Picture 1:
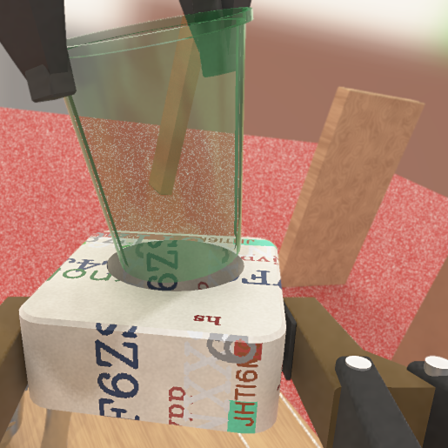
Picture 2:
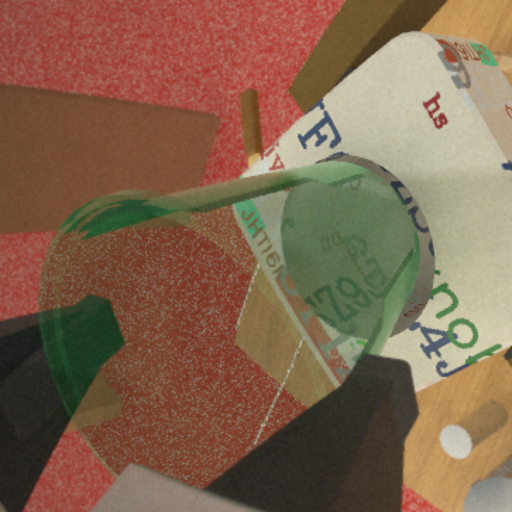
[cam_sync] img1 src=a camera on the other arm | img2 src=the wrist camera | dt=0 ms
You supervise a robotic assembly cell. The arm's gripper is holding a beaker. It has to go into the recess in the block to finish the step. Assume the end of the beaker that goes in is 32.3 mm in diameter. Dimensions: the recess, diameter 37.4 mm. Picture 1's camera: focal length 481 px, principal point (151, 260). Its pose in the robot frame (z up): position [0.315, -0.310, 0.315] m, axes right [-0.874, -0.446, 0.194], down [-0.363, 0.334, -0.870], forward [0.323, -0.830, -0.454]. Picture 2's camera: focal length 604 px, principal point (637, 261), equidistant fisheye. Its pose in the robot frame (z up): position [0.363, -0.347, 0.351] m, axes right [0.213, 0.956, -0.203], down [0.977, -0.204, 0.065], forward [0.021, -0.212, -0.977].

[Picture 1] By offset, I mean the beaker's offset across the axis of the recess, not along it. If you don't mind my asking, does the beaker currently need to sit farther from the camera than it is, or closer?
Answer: farther
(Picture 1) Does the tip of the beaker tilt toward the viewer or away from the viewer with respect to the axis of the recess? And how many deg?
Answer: Away, 7.9°
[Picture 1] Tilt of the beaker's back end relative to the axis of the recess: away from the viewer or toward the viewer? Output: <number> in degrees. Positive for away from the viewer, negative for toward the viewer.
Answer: -7.9
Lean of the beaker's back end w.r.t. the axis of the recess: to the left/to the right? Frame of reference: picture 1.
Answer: Left
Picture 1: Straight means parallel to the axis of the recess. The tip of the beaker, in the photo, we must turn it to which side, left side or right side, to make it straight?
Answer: left
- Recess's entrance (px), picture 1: (174, 262)
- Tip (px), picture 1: (179, 249)
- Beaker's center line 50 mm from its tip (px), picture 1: (147, 48)
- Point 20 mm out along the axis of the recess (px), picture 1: (175, 190)
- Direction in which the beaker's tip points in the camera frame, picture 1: [0.17, 0.86, 0.48]
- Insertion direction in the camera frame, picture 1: [0.01, 0.93, 0.37]
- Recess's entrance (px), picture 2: (351, 250)
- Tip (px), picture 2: (340, 246)
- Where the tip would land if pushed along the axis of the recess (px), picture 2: (352, 240)
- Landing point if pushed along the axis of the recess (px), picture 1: (179, 264)
